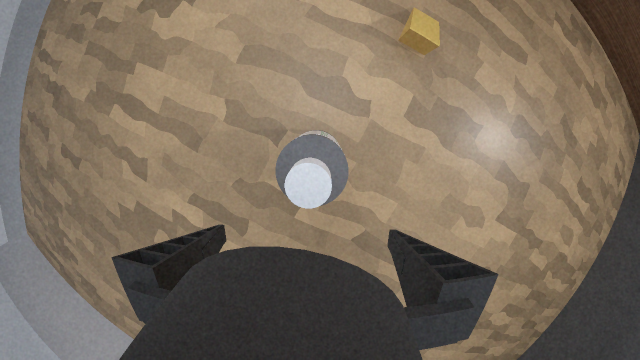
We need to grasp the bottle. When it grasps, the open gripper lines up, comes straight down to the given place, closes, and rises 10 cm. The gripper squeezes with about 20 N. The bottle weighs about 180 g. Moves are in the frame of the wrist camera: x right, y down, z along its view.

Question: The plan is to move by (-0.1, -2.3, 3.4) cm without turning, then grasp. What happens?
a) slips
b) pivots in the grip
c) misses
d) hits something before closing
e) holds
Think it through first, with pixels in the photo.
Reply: Open fingertips: (241, 190) and (374, 193)
Their height above the table: 11.2 cm
Way in: clear.
The fingers overlap it by 1.7 cm from their tips.
Width at the pads: 2.6 cm
Once gripped, the pads press on it about 10° from head-on.
Weight: about 180 g
Center of mass: (314, 163), 1.0 cm horizontally from the middle of where it's gripped
The pads can hold that.
Answer: e

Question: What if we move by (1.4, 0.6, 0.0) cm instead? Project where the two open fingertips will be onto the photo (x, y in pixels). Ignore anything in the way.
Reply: (249, 243) and (411, 245)

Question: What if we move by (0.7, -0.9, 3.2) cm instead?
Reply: (251, 210) and (385, 212)

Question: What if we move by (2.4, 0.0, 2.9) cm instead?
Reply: (275, 225) and (410, 226)

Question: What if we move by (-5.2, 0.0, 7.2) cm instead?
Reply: (203, 213) and (301, 218)

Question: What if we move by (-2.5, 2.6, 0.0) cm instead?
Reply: (192, 270) and (341, 282)

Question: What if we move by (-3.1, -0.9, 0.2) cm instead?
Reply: (181, 213) and (332, 221)

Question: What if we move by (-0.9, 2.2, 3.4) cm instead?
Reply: (233, 251) and (360, 256)

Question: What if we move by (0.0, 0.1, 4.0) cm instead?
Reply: (246, 223) and (372, 226)
